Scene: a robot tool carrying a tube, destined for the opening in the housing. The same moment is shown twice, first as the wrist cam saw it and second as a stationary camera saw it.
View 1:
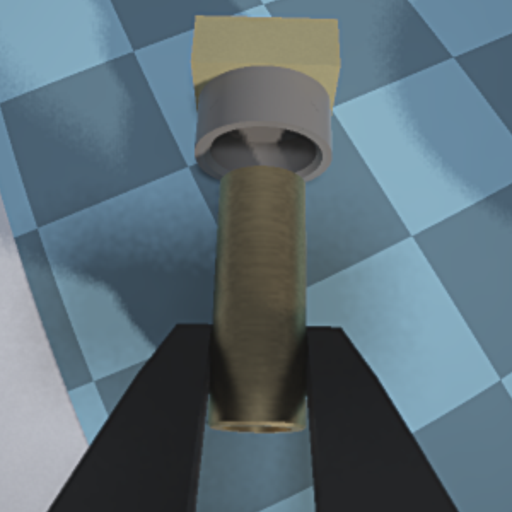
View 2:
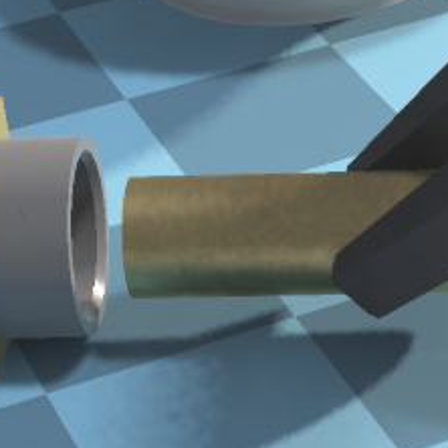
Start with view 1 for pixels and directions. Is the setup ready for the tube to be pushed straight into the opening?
Yes. It's lined up and straight, so push it straight in.
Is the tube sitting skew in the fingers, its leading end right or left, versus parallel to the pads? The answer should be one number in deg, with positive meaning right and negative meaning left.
0
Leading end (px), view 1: (262, 185)
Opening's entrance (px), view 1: (263, 157)
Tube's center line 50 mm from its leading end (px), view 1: (256, 422)
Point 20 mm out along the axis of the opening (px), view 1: (261, 243)
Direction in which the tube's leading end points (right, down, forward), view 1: [0.01, -0.85, 0.53]
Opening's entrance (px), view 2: (89, 235)
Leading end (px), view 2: (133, 237)
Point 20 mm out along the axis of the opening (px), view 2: (221, 231)
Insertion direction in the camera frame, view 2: [-1.00, 0.03, 0.05]
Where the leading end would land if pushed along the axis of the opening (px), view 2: (89, 239)
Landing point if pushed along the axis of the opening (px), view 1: (263, 159)
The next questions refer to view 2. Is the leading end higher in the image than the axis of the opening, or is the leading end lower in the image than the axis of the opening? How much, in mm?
Lower, 0.5 mm
